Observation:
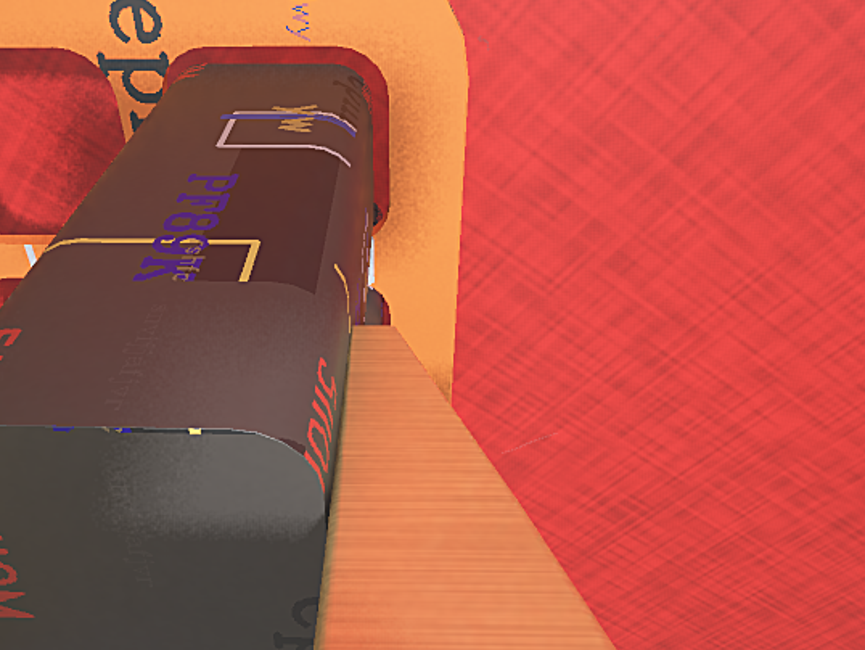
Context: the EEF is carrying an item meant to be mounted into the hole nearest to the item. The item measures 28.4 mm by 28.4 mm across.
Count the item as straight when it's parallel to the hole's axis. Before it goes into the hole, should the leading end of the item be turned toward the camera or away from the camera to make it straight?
toward
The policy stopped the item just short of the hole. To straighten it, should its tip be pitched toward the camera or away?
Its tip should be pitched toward the camera.
